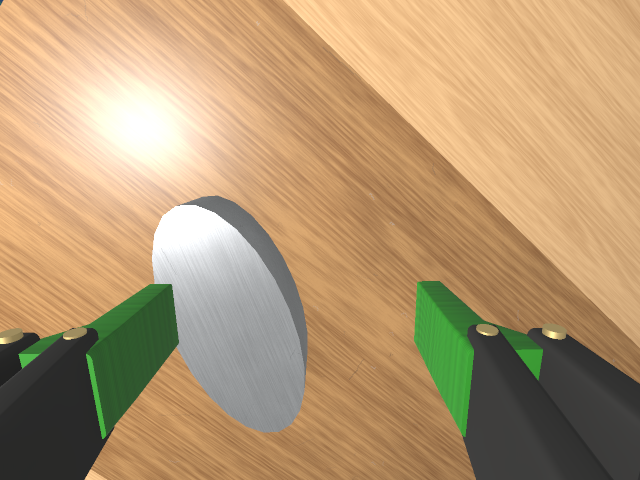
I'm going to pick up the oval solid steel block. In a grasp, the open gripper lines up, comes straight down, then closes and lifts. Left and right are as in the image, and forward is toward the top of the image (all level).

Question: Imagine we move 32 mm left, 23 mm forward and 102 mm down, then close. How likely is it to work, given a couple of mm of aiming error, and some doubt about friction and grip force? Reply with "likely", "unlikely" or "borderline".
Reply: unlikely

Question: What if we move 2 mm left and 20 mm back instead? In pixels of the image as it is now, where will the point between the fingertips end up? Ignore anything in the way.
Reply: [291, 364]

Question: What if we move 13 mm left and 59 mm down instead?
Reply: [278, 262]

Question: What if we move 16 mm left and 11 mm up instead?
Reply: [242, 328]
